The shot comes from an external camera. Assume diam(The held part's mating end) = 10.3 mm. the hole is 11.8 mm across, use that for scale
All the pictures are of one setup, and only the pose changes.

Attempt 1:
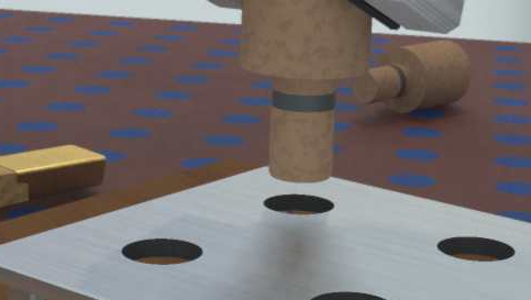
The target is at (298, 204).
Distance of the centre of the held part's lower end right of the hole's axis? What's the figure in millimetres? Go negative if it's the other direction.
0.0

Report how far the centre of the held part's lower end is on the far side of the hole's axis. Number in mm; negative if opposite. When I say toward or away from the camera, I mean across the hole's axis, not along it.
0.0

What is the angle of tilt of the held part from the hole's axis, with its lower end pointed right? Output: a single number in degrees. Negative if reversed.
0
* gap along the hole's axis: 5.0 mm

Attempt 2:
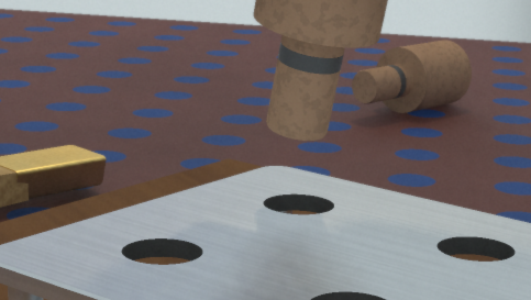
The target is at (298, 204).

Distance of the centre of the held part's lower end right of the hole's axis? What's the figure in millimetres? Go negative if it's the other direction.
-1.0

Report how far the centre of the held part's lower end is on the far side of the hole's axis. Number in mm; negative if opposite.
5.2

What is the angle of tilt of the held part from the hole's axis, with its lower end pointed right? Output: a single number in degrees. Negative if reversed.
-8
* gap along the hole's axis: 11.5 mm

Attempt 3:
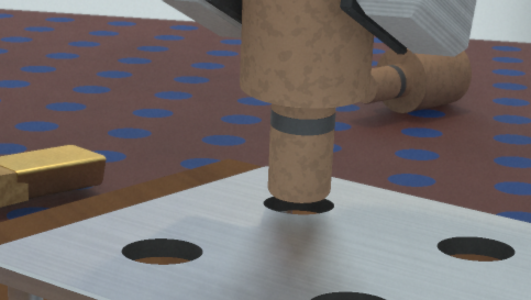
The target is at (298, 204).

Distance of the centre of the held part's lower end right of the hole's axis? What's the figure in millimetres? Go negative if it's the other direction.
-0.1

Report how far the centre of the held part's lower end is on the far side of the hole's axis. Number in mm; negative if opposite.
-0.6

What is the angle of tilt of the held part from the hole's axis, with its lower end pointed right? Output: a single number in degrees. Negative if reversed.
-1
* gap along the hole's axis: 2.4 mm

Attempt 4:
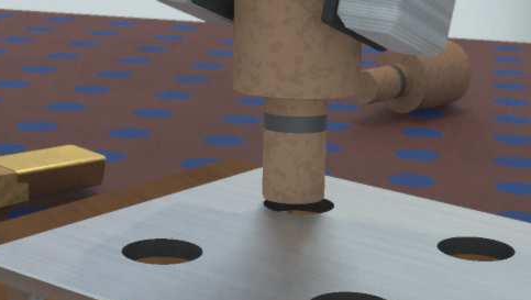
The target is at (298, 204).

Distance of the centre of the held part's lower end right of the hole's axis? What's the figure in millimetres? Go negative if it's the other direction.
-1.0

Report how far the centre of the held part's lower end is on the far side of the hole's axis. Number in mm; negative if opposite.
1.1

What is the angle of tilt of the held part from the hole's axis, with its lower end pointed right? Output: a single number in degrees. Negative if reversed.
1
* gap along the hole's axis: 0.8 mm

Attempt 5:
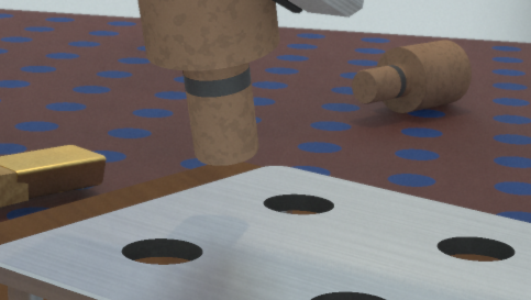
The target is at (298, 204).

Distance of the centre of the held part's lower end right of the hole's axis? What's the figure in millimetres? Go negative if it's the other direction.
-11.9

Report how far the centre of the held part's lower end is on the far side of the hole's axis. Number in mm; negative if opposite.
-3.4

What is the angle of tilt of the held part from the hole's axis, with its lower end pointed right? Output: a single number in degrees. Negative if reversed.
8
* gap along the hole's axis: 9.2 mm
